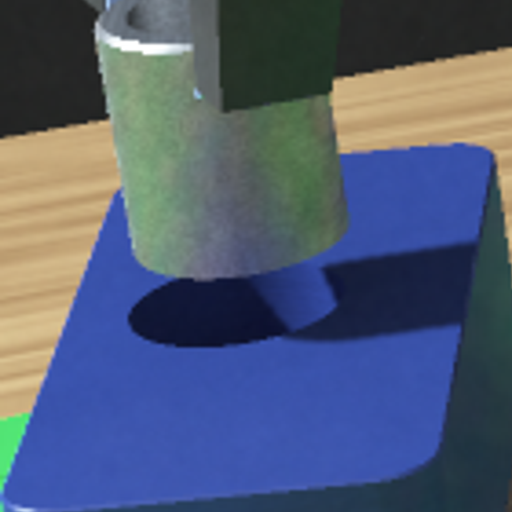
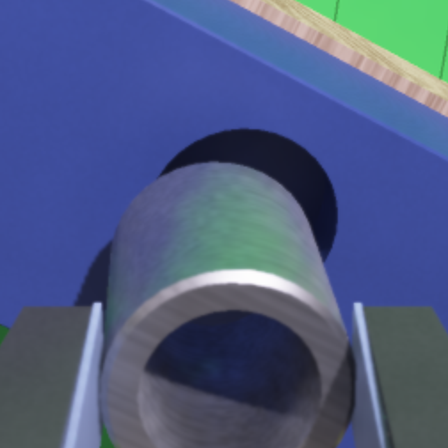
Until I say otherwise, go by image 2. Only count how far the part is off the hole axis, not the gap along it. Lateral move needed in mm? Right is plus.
5.1 mm

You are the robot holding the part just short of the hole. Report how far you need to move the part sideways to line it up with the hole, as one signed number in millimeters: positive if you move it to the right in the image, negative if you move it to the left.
+5.1 mm

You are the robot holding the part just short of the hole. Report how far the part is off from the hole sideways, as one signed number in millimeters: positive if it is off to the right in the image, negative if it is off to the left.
-5.1 mm
